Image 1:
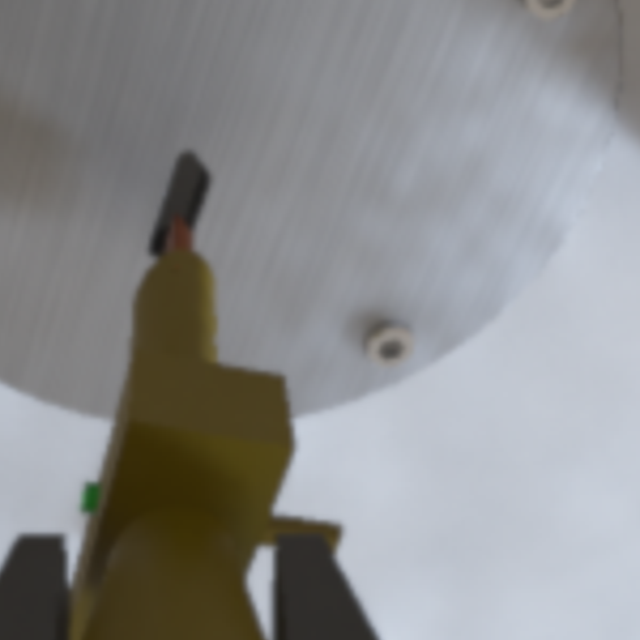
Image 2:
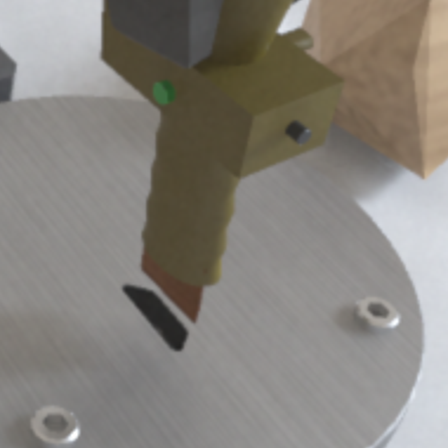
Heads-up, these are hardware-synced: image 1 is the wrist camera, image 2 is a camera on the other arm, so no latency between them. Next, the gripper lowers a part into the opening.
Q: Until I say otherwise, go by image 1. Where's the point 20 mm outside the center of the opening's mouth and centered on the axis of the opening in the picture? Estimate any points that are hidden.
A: [197, 316]
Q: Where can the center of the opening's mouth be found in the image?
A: [181, 207]
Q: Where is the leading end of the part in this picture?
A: [173, 262]
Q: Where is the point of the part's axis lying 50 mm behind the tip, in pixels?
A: [171, 604]
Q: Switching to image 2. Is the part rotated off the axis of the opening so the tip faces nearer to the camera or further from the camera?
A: Further
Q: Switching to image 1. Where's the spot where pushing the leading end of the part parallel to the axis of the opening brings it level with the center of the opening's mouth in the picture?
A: [168, 225]
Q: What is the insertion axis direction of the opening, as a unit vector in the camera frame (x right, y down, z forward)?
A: [-0.08, -0.53, 0.84]
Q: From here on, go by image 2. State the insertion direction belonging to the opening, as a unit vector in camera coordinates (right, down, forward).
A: [-0.07, 0.77, 0.64]
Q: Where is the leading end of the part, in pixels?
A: [174, 293]
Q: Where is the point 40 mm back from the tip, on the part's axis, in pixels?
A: [212, 68]
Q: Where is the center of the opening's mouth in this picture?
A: [158, 314]
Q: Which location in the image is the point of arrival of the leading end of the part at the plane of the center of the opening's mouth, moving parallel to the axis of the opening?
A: [164, 328]
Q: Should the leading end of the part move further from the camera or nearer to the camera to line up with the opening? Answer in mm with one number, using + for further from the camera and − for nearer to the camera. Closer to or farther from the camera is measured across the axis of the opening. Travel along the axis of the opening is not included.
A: +2.4
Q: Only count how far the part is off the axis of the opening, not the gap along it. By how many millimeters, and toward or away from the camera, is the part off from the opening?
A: 2.4 mm toward the camera.
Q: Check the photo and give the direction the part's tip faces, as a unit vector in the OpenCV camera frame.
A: [0.01, 0.75, 0.66]
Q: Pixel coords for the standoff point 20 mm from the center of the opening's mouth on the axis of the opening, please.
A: [185, 214]
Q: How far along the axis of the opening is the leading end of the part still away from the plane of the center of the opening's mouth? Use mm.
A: 7.3 mm
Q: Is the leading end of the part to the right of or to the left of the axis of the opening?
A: Right
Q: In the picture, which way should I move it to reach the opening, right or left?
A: left
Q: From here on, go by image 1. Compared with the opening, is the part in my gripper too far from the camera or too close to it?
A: It's too far from the camera.
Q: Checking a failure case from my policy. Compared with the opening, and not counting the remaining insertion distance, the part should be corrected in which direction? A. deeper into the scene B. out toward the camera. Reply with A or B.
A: B
